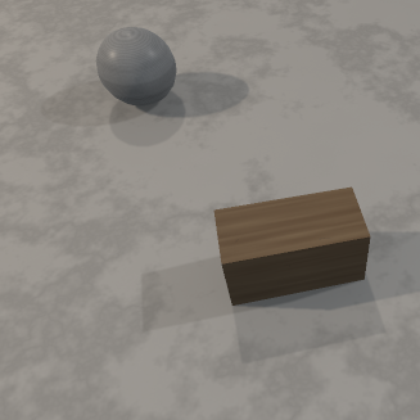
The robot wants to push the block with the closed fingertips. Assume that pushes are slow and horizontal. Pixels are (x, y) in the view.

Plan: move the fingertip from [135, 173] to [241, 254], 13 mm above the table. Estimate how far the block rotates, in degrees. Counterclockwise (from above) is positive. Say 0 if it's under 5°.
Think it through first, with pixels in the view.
In the view, it goes mostly right.
The center of mass is at [292, 246].
The push's line passes below the center of mass.
Pushing right, below the center of mass, turns it counterclockwise.
Answer: 29
